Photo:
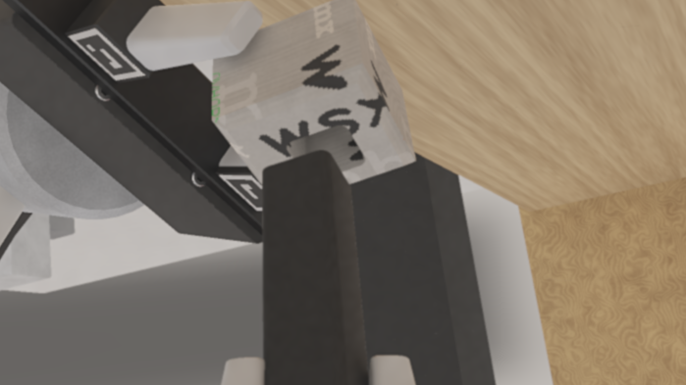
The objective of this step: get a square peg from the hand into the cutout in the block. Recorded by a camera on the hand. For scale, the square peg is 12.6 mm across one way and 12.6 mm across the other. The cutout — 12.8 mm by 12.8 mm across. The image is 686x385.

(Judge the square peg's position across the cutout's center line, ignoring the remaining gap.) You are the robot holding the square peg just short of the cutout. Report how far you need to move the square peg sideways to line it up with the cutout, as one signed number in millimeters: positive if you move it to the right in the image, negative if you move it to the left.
+4.1 mm

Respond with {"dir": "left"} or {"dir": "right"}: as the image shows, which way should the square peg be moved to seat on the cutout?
{"dir": "right"}

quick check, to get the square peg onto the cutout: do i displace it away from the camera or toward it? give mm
away from the camera, 13.2 mm

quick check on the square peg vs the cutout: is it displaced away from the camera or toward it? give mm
toward the camera, 13.2 mm

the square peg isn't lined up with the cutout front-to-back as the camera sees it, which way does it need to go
back, away from the camera
